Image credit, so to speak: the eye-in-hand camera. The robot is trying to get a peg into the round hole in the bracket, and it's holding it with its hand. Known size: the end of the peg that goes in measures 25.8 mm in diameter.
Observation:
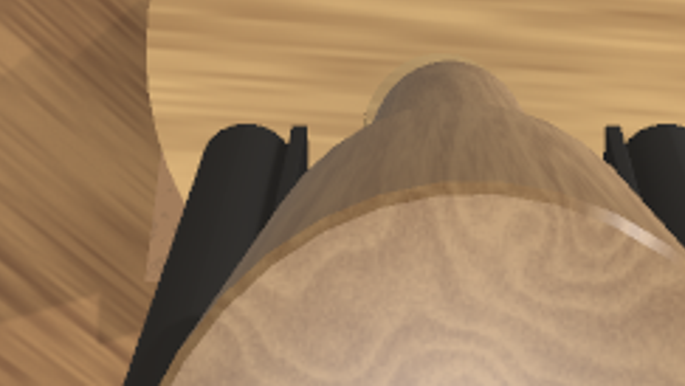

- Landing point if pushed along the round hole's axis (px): (448, 135)

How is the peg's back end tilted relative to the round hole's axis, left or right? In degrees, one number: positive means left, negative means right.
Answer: 1
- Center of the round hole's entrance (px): (440, 135)
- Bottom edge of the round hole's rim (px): (440, 220)
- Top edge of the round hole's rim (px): (440, 53)

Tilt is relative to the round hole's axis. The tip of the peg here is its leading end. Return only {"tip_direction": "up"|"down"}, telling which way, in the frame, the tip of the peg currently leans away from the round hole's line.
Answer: {"tip_direction": "down"}

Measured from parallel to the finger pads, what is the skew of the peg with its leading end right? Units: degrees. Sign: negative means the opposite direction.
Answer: 0
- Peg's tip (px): (450, 144)

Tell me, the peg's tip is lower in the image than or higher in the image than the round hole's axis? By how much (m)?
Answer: 0.000 m
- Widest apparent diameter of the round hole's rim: 167 px
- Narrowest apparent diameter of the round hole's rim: 155 px
